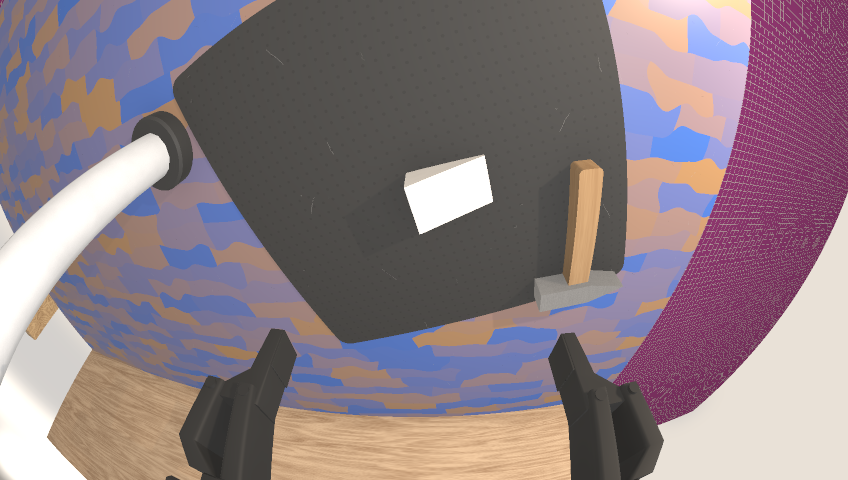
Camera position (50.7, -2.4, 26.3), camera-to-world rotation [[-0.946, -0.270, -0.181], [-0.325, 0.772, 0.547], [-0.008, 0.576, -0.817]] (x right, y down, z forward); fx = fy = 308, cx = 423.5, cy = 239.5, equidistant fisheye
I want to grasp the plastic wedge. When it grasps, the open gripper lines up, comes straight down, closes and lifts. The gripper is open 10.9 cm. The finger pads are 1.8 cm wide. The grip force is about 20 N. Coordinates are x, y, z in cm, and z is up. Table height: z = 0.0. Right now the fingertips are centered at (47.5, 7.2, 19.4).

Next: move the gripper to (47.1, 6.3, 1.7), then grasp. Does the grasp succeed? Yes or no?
No
